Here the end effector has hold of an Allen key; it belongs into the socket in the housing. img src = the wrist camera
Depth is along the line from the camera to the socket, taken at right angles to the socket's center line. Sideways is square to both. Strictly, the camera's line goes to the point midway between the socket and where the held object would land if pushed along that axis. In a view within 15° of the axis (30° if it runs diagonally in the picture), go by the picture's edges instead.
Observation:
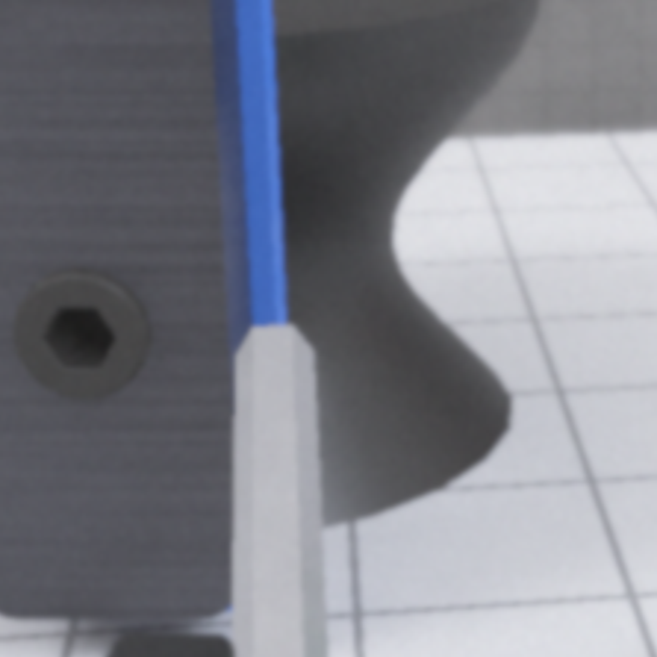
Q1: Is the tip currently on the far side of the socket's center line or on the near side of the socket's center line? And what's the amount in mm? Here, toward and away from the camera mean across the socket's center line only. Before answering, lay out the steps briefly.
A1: Tip at (274, 350), socket at (79, 338)
Gap along the axis ≈ 24.9 mm
Pushed straight in, it lands at (324, 234)
Its miss has a component of 210.7 px to the near side
Scale that way ≈ 12.09 px/mm
Offset = 210.7 / 12.09 = 17.4 mm
=> Near side, 17.4 mm

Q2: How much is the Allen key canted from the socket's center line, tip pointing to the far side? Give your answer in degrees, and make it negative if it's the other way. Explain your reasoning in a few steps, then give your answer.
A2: Tip at (274, 350)
20 mm back along its center line: (278, 560)
If it were straight, that would be at (217, 484)
The difference has a component of 44.9 px to the far side
At about 16.9 px/mm, that's 44.9 / 16.9 = 2.7 mm
Its back end leans asin(2.7 / 20) = 8° that way, so its tip points to the near side
=> -8

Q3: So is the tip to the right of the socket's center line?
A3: Yes

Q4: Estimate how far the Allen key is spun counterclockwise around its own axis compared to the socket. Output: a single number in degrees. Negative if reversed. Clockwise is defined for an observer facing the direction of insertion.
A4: 0

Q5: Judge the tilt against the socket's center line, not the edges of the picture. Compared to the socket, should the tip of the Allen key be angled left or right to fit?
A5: Right.

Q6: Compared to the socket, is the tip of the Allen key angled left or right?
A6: Left.

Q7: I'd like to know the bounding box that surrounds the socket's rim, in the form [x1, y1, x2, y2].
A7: [44, 308, 114, 368]

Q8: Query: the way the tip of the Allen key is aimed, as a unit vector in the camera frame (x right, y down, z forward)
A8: [-0.15, -0.51, 0.85]
